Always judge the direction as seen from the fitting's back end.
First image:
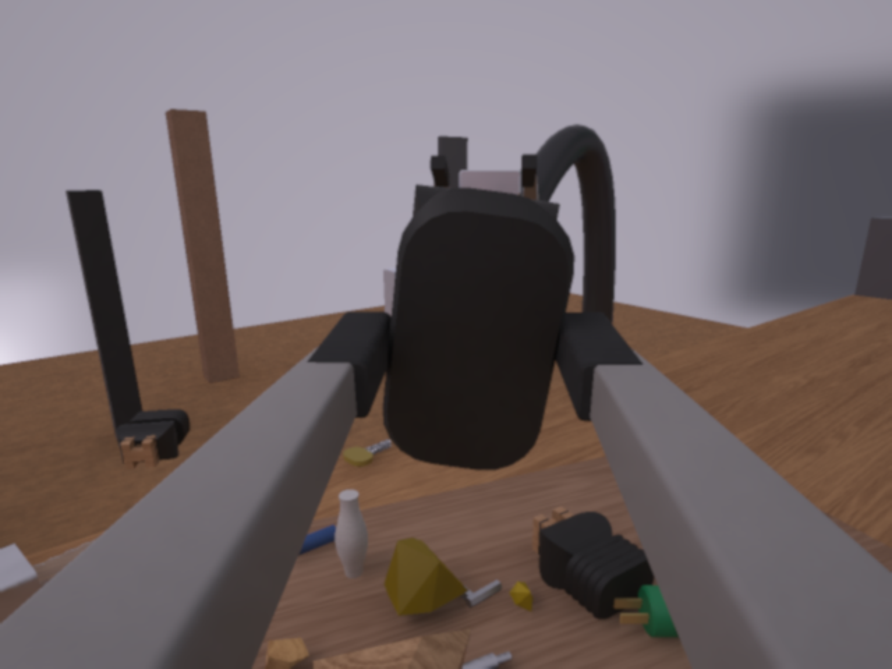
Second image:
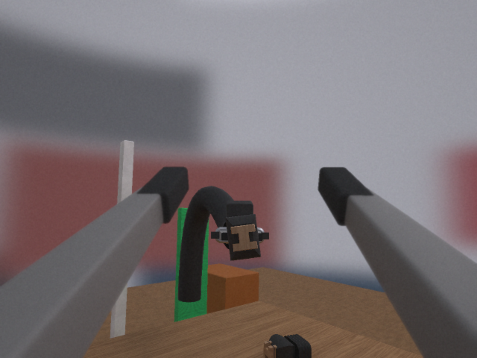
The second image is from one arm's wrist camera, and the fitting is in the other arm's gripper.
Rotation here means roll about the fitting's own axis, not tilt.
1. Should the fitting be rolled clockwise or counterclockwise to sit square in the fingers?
counterclockwise
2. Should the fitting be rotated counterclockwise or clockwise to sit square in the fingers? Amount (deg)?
counterclockwise, 8°
